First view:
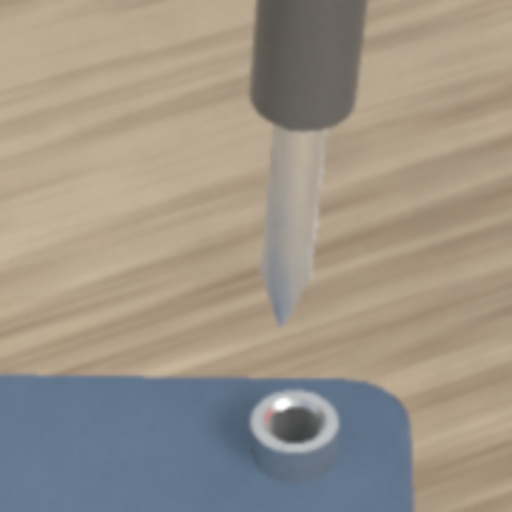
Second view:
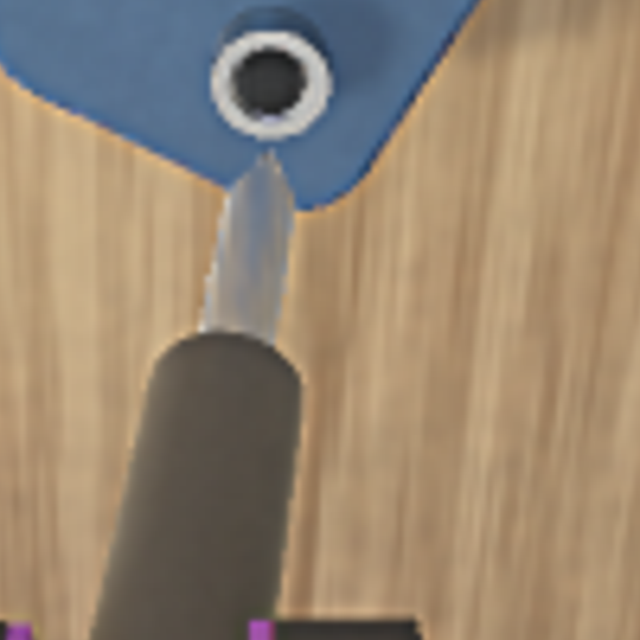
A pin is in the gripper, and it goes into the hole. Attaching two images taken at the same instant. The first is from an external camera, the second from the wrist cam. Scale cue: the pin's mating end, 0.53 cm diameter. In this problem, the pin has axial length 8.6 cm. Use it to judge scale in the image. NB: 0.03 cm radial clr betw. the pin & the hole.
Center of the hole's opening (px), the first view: (294, 421)
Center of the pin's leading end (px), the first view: (281, 324)
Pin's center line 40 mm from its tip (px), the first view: (308, 33)
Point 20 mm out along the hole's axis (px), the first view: (295, 289)
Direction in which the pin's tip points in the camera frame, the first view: [-0.04, 0.67, 0.74]
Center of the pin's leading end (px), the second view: (269, 155)
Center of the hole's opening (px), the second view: (270, 85)
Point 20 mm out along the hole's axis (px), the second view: (269, 201)
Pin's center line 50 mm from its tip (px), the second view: (195, 568)
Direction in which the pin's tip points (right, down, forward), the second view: [0.03, -0.62, 0.78]
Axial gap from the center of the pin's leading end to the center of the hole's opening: 16 mm
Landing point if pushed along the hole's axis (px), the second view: (270, 66)
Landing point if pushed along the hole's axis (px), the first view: (281, 426)
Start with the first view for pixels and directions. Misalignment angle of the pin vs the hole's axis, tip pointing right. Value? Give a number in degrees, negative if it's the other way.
-4
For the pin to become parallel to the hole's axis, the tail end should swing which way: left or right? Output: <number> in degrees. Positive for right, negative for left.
-4
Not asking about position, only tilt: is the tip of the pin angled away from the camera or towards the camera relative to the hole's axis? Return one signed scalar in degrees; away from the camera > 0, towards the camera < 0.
4
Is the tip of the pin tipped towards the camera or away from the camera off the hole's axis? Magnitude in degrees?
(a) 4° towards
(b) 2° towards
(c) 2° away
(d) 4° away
d
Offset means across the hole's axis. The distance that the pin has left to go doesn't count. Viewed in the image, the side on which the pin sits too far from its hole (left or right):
Left
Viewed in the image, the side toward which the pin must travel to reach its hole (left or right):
Right
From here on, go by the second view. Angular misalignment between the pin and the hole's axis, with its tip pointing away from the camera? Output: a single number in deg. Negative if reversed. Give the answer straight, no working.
-2
